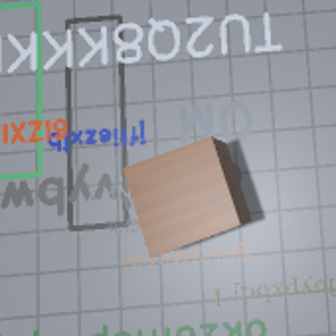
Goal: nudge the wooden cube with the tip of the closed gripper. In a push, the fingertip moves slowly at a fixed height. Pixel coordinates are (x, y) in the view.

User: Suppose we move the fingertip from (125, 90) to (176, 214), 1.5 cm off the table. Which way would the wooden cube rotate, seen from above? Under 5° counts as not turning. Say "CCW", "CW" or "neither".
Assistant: CCW
